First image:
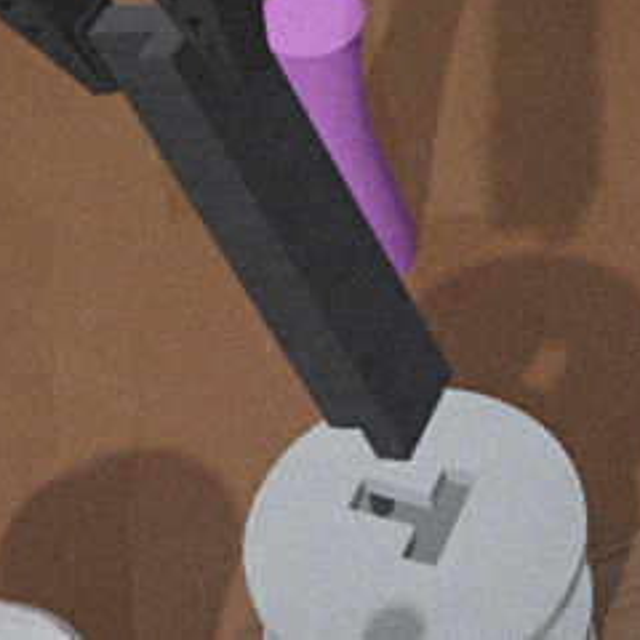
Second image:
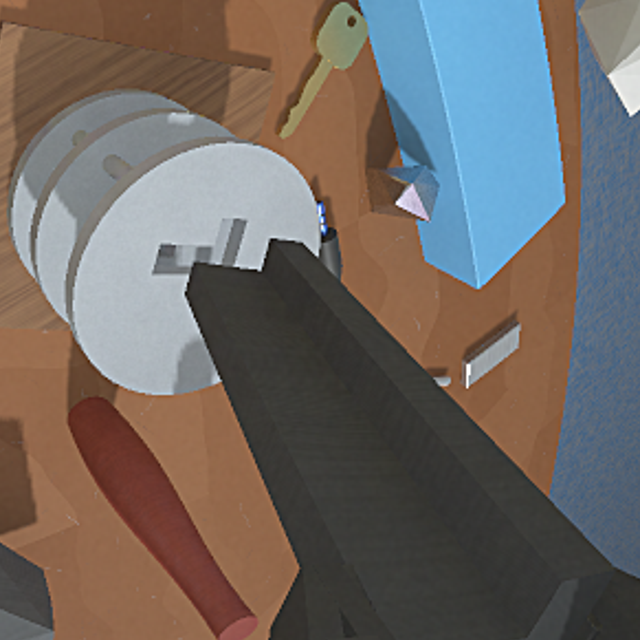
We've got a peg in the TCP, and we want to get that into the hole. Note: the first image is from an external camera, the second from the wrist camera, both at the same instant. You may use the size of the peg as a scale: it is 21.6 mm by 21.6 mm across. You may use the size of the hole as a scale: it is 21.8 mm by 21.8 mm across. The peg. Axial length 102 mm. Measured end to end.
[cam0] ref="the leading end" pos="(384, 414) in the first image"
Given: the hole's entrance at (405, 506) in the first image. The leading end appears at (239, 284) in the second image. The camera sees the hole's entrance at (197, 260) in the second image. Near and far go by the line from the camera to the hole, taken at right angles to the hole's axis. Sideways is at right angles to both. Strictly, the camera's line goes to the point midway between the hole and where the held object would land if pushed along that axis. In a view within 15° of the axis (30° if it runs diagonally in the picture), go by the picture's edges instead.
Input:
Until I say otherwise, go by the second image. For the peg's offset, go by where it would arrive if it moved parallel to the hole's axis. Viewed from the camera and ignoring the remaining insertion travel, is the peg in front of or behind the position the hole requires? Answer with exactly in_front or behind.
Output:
in_front
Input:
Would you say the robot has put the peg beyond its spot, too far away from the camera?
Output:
No
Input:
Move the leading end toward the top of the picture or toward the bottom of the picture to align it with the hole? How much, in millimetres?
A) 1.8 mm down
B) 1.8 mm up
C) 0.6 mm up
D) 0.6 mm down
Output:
A
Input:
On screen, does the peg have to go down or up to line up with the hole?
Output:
Down
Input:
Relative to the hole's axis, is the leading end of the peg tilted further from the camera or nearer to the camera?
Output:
further
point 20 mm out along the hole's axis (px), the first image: (396, 447)
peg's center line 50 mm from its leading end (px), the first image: (276, 233)
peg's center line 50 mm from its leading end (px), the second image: (317, 410)
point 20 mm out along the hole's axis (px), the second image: (242, 298)
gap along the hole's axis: 22.8 mm
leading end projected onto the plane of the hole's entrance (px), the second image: (187, 241)
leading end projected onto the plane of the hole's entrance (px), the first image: (396, 481)
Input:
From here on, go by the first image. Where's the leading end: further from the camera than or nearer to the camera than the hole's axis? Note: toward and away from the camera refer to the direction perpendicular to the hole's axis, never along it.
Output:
further
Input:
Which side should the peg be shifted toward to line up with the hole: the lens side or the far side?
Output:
the lens side
